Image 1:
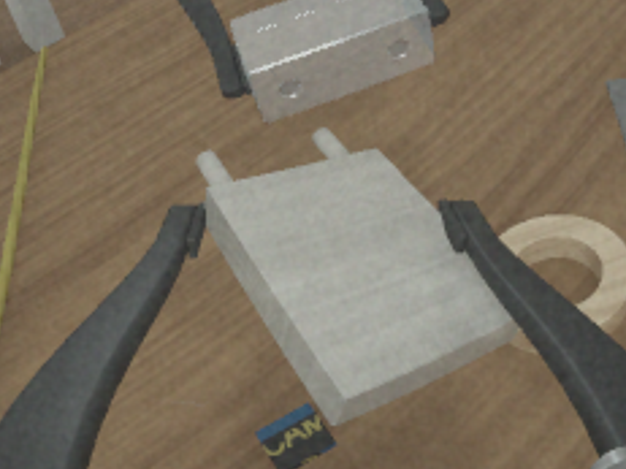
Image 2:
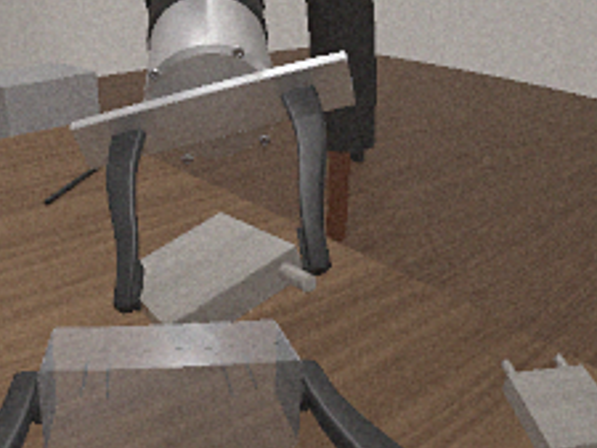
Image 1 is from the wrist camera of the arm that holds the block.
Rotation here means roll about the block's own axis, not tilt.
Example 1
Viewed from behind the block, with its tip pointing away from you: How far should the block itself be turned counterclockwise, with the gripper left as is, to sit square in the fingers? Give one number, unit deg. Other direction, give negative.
10
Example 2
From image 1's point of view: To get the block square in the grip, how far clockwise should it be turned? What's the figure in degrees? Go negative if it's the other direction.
-10
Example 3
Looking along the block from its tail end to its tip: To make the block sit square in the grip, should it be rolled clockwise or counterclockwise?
counterclockwise
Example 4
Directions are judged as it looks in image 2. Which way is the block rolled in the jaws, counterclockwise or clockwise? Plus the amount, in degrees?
counterclockwise, 10°
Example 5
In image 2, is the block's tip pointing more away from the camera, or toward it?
toward
